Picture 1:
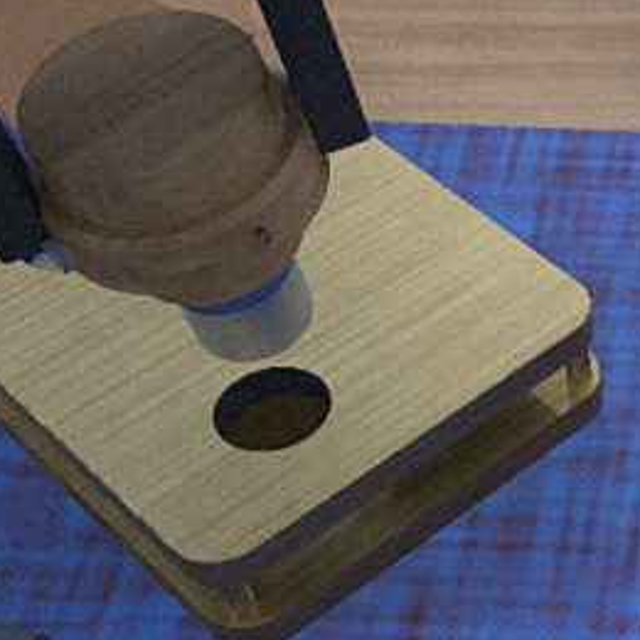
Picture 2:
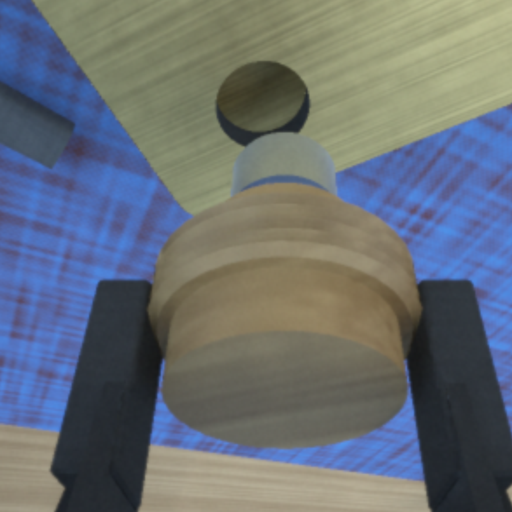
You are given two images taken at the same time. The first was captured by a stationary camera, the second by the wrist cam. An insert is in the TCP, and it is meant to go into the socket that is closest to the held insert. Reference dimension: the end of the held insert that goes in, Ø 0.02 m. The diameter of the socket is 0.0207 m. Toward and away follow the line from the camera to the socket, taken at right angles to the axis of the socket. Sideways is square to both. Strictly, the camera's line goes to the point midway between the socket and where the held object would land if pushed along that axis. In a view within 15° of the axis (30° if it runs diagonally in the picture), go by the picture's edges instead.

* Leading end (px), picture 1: (256, 318)
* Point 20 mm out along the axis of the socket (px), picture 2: (270, 162)
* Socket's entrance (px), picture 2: (263, 108)
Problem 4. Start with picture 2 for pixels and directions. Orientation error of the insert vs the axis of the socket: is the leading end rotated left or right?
Right
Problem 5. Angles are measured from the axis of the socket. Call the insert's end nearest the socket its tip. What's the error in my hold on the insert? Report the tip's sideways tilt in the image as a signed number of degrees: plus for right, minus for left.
6°
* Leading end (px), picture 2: (284, 174)
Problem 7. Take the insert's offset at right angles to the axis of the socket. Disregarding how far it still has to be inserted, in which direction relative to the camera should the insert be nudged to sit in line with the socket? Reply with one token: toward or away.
toward
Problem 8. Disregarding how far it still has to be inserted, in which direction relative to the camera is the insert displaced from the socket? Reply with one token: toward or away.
away
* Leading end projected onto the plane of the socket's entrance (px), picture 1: (287, 408)
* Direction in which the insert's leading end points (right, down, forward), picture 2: [0.01, -0.82, 0.58]
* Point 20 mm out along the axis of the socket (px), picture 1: (243, 328)
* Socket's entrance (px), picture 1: (272, 408)
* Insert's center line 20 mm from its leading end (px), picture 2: (284, 249)
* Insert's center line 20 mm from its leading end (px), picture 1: (214, 235)
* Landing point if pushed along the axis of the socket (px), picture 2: (274, 112)
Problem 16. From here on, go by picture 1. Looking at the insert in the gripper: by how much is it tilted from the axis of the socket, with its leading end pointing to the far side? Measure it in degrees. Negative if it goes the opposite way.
3
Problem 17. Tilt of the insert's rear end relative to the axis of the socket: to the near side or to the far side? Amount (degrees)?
3 degrees to the near side
